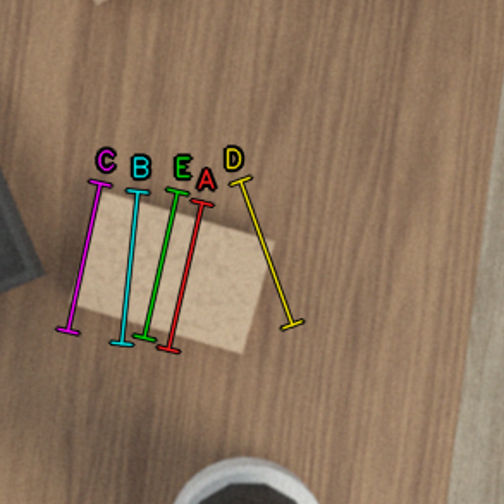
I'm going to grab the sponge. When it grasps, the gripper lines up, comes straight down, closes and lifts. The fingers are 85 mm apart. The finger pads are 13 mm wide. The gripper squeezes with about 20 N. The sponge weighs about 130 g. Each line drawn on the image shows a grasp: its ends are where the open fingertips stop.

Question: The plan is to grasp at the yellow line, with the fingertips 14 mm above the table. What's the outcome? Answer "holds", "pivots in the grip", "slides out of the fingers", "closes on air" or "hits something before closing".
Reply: slides out of the fingers
